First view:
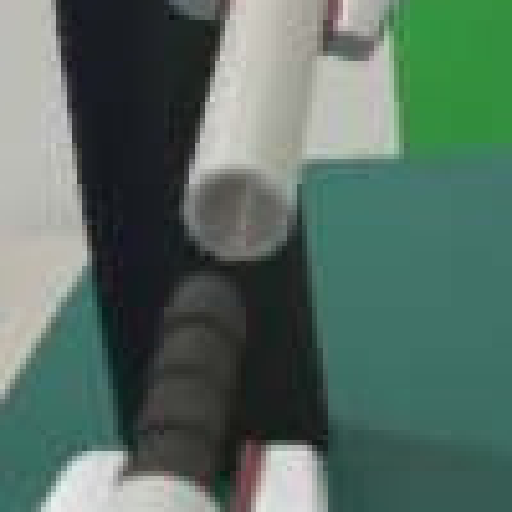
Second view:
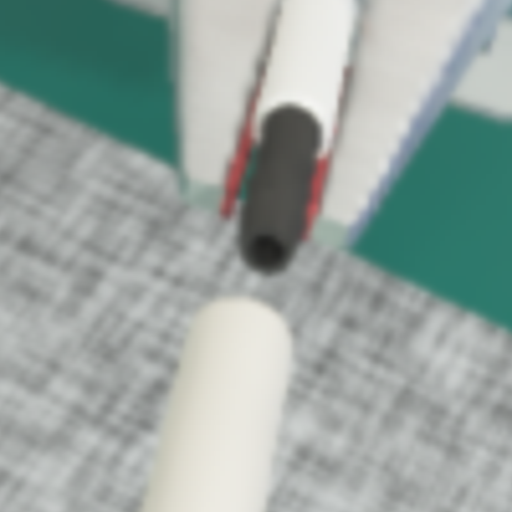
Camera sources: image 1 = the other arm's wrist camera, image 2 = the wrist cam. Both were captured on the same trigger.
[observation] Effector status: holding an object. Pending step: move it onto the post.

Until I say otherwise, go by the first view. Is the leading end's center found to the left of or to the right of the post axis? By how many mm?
0.9 mm right
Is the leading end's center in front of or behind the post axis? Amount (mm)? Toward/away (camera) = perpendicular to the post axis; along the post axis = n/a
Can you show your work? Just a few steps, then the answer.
The first view: leading end at (237,216), post at (208,302)
The second view: leading end at (240,343), post at (266,250)
Let g be the gap along the axis, d the offset away from the first view's camera, and s the offset to the right in the first view
s ≈ 0.9 mm
In the first view it looks 8.1 mm out along the axis: 0.56 g - 0.83 d = 8.1
In the second view it looks 8.9 mm out along the axis: 0.47 g + 0.85 d + 0.25 s = 8.9
Solving: g = 16.3 mm, d = 1.2 mm
=> 1.2 mm behind
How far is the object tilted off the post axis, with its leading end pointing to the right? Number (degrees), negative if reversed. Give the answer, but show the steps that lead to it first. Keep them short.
Leading end at (237,216)
30 mm back along its center line: (267,64)
If it were straight, that would be at (268,64)
The difference has a component of 0.8 px to the left
At about 10.07 px/mm, that's 0.8 / 10.07 = 0.1 mm
Its rear end leans asin(0.1 / 30) = 0° that way
=> 0
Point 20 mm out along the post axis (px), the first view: (233,181)
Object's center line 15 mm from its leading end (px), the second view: (221,428)
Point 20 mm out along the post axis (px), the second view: (244,352)
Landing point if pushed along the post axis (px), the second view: (258,261)
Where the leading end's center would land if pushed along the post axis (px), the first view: (217,316)
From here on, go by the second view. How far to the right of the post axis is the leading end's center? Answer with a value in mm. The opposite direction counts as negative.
-0.6
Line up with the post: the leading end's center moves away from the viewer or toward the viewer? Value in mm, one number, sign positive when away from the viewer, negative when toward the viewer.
-1.4
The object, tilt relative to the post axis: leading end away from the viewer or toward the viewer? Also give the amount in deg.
0°
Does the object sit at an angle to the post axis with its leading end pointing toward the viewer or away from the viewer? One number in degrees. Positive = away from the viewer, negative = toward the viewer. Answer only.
0
